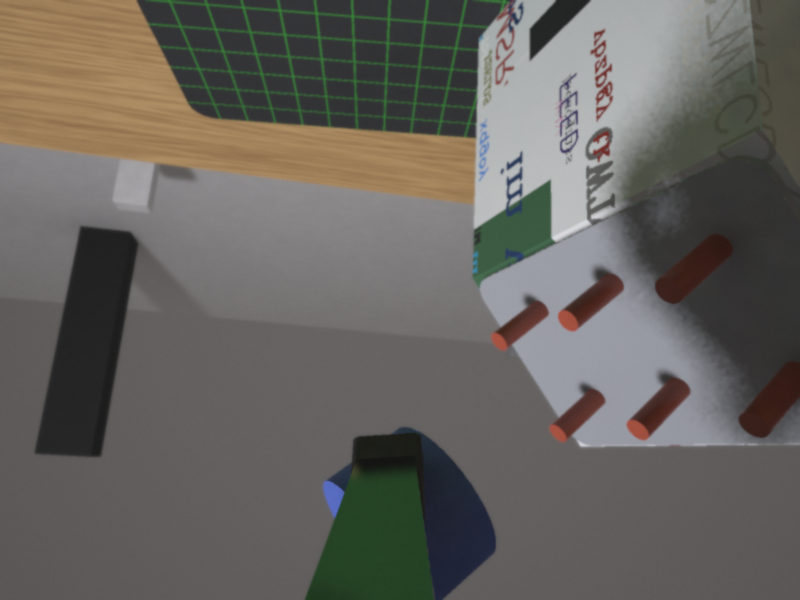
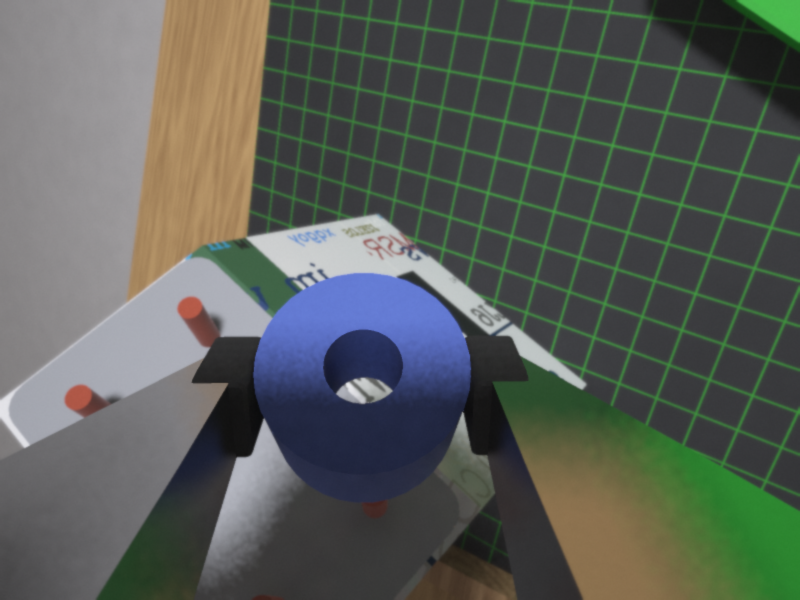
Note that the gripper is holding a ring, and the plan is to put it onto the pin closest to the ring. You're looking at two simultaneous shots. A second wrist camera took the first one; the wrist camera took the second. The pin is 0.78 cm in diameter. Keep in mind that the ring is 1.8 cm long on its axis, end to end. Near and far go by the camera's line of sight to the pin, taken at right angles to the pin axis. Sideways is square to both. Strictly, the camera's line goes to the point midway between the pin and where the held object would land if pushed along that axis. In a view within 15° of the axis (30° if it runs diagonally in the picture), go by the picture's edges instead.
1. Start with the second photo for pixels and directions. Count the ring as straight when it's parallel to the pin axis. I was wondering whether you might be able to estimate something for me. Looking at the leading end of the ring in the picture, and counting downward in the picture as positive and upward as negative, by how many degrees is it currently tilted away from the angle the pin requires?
+2.3°

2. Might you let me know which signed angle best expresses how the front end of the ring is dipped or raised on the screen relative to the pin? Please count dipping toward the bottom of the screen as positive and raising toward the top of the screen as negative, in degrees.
+2.3°

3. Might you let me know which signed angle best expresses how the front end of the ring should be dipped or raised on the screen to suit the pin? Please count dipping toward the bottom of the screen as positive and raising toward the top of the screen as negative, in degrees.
-2.3°
